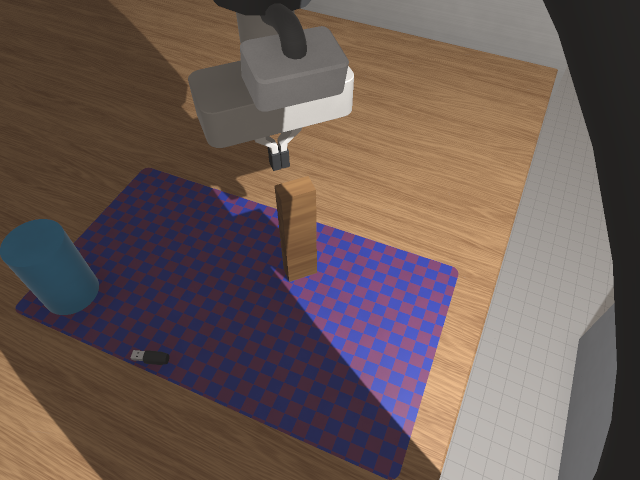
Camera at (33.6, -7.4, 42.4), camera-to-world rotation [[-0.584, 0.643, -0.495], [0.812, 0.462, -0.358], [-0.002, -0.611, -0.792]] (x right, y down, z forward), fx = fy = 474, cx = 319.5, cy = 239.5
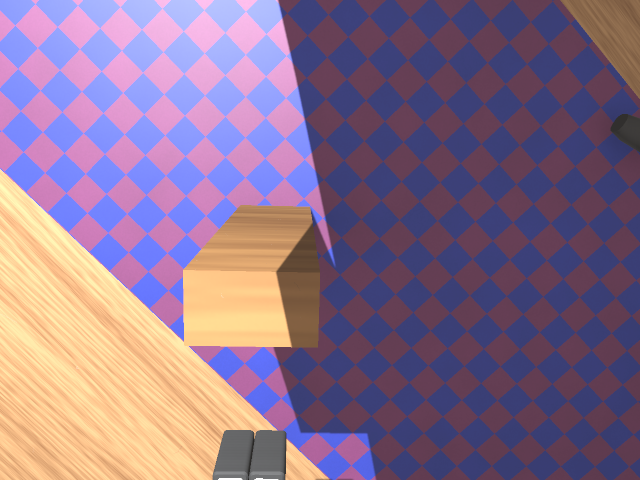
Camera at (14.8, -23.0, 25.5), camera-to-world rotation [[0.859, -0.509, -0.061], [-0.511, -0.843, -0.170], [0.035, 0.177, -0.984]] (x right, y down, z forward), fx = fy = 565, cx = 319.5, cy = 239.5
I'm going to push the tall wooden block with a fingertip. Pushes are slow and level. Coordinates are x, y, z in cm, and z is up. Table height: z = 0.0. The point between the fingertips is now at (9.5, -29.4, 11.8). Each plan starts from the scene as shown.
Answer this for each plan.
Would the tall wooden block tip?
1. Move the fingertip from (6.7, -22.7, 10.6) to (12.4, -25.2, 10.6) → Yes.
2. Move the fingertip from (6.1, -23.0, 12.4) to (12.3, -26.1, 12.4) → Yes.
